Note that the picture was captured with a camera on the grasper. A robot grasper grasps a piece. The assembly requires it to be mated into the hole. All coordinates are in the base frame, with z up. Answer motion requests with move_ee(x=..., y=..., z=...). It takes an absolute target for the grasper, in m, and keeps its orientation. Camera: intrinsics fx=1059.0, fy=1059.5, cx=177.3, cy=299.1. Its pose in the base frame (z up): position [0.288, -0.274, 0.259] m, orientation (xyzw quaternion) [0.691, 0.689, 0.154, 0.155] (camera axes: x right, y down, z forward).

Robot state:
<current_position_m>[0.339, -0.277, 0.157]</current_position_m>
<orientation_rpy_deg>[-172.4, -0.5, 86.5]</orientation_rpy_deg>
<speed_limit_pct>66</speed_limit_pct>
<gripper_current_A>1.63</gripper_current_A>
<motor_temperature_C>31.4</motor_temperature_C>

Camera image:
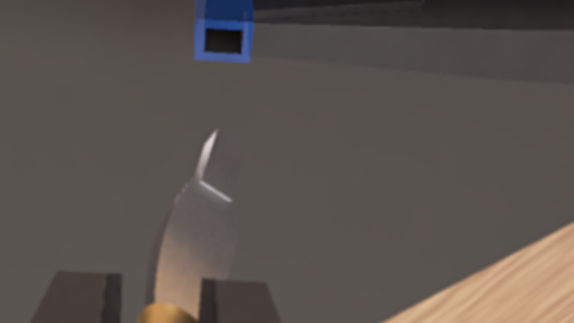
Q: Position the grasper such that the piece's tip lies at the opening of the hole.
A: move_ee(x=0.327, y=-0.277, z=0.147)
